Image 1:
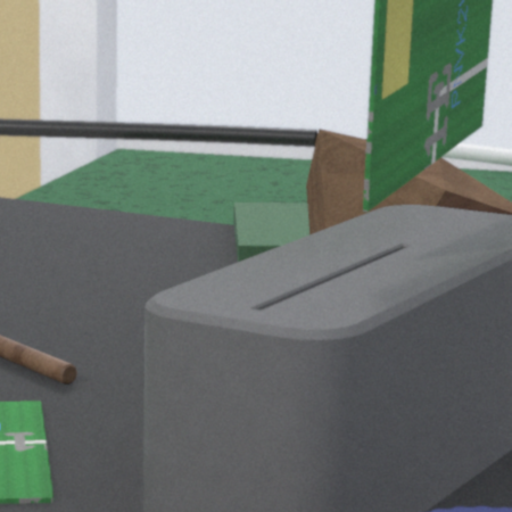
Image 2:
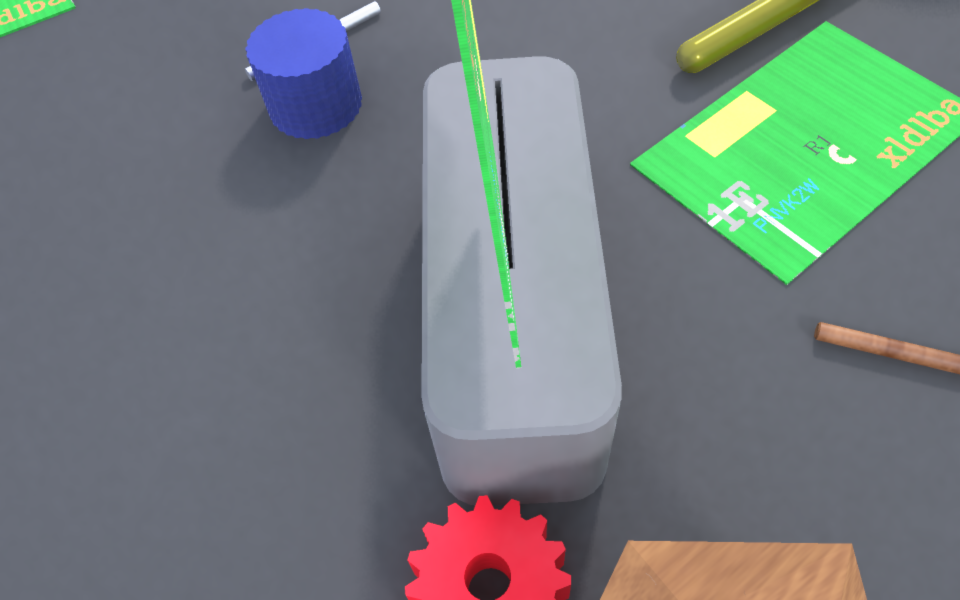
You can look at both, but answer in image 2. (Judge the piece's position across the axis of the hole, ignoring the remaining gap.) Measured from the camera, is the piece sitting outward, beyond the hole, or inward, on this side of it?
Inward
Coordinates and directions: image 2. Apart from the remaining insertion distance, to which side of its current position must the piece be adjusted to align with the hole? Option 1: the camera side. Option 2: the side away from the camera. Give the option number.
2
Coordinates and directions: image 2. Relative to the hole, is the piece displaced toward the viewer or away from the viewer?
Toward the viewer
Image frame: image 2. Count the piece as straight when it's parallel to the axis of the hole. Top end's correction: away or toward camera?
toward
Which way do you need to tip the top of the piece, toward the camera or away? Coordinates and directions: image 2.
toward
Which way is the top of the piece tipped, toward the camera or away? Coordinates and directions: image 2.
away
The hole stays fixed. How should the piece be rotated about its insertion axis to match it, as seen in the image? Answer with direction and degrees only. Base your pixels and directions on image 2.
clockwise 3 degrees
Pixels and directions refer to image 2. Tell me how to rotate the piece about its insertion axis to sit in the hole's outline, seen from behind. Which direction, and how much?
Clockwise, 3 degrees
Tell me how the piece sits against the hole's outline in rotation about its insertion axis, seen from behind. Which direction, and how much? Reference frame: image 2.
Counterclockwise, 3 degrees
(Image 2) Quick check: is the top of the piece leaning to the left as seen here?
Yes.
